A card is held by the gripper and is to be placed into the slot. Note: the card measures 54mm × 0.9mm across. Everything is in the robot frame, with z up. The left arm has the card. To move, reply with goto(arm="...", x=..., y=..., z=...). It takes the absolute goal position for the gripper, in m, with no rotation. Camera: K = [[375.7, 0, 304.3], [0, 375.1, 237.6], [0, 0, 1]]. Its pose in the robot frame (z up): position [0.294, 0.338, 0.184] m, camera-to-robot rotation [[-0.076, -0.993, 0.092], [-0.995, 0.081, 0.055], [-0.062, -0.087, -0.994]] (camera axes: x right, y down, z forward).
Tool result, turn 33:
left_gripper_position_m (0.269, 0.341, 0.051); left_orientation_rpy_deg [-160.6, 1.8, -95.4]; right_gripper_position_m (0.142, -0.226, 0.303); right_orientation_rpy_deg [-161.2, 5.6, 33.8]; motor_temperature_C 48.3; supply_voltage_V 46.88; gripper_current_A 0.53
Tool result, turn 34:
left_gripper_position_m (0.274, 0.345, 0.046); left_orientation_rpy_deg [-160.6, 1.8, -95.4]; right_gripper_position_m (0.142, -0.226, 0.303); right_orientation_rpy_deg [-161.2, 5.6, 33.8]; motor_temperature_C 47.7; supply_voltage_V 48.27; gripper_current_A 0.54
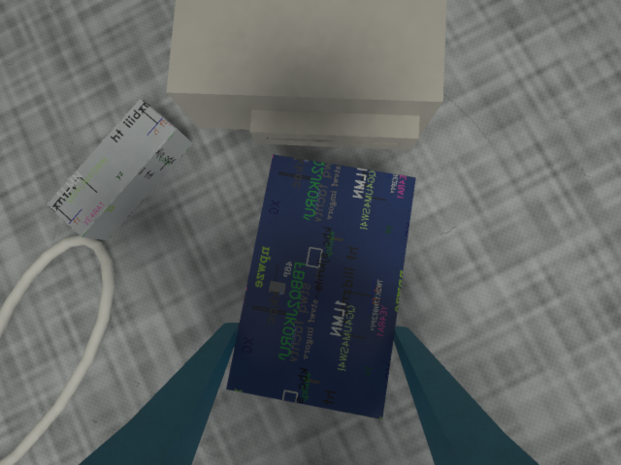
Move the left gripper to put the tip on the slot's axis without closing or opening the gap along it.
goto(arm="left", x=0.275, y=0.350, z=0.031)

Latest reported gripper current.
0.54 A
